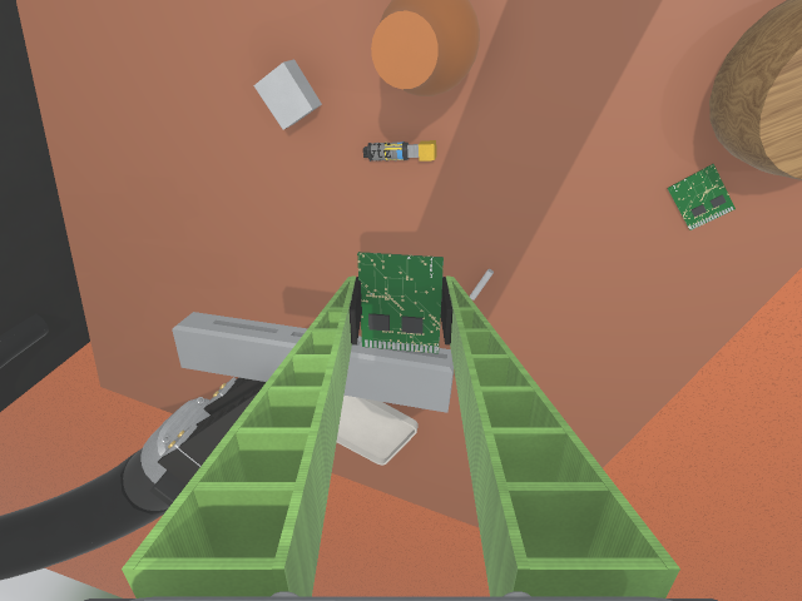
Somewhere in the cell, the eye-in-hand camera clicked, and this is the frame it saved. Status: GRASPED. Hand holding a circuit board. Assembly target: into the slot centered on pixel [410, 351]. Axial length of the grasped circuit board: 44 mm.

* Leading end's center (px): (400, 349)
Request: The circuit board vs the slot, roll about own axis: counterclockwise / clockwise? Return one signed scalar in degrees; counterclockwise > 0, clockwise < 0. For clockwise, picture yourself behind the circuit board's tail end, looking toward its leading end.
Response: 2
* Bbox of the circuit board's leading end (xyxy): [362, 345, 438, 354]
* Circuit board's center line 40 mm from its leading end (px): (400, 264)
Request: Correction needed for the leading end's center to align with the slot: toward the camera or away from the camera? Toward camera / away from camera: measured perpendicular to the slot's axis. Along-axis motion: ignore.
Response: Away
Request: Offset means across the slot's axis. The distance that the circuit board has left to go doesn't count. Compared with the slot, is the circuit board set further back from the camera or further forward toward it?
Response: Further forward
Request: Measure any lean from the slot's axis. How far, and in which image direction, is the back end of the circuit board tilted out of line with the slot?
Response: 2° to the left
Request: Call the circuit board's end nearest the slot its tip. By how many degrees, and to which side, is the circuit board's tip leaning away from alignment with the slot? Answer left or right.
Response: 2 degrees, right
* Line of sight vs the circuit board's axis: 55°
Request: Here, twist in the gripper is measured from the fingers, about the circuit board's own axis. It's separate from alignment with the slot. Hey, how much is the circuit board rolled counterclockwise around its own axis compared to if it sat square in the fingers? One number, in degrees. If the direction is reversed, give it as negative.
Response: -9
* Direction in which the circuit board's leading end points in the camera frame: [0.00, 0.88, 0.47]
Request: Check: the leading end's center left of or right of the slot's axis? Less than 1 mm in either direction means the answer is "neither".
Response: Left
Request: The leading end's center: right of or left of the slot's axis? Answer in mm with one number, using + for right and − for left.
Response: -4.9
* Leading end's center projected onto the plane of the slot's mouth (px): (399, 374)
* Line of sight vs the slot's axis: 55°
